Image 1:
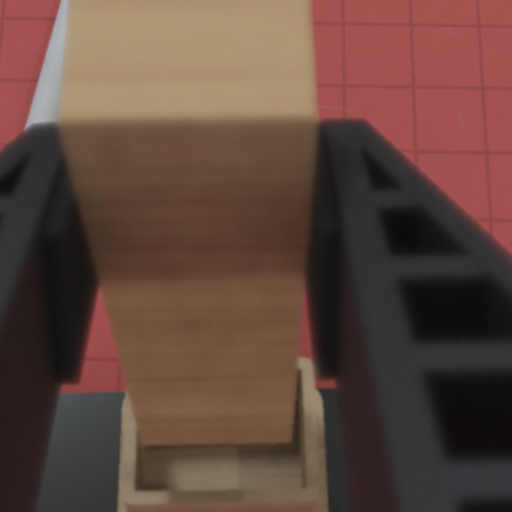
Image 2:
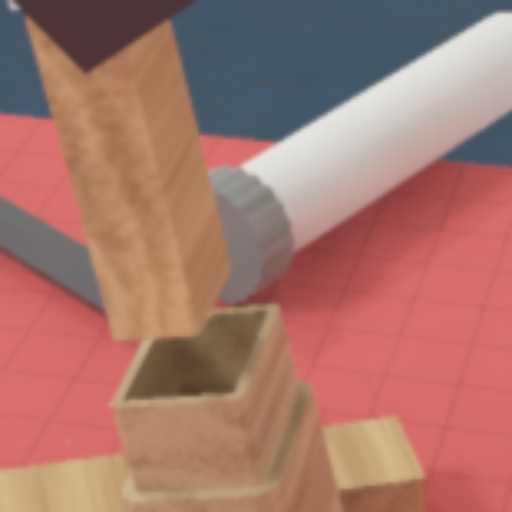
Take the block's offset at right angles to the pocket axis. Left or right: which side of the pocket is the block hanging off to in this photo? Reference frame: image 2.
left

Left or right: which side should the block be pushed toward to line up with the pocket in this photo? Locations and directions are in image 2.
right
